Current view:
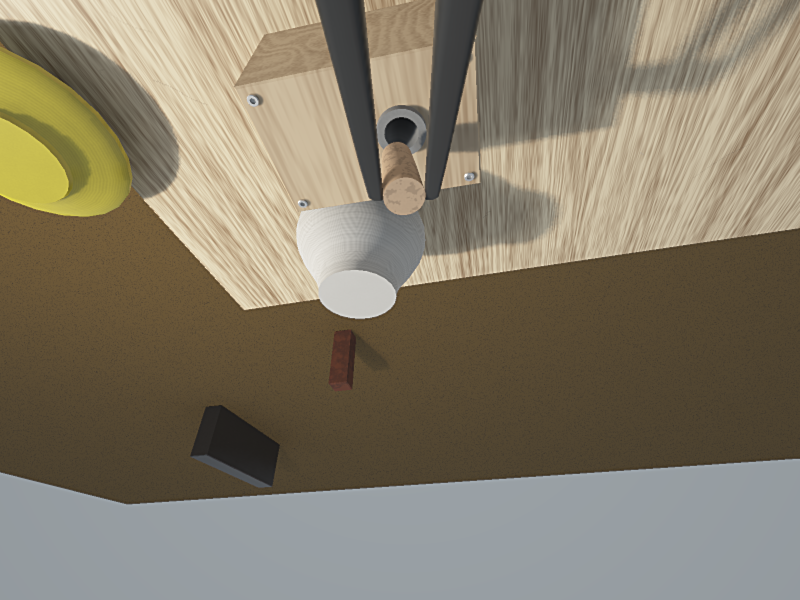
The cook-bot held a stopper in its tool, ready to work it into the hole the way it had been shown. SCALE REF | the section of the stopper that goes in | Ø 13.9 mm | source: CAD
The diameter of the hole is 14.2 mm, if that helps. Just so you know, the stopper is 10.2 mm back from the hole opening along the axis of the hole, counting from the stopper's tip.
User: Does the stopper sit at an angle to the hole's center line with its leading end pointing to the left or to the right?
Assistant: Left
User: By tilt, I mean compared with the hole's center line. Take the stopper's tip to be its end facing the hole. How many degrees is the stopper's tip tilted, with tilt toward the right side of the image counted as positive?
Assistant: -5°
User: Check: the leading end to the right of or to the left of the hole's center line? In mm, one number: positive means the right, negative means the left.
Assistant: -2.0
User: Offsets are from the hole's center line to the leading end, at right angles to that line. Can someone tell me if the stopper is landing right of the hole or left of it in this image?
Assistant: It's landing left of it.
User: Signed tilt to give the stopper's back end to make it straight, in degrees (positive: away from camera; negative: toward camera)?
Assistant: +6°
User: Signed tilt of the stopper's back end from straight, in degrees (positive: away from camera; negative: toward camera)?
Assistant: -6°
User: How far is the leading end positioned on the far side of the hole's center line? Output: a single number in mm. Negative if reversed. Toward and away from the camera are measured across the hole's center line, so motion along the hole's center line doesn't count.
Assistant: 4.1
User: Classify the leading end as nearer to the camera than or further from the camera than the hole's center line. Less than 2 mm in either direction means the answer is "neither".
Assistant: Further
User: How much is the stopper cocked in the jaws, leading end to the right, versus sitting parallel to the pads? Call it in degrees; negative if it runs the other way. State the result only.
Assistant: -5
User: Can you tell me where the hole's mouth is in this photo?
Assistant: [401, 134]
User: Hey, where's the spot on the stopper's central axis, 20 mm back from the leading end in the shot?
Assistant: [401, 181]
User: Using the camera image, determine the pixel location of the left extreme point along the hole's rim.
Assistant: [384, 134]
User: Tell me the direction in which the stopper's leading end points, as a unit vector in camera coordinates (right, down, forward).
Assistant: [-0.11, -0.71, 0.69]
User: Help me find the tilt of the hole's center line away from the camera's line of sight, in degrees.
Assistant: 29
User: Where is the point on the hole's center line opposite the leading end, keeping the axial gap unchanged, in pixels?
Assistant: [401, 147]
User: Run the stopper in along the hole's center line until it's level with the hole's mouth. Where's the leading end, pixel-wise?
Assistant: [396, 143]
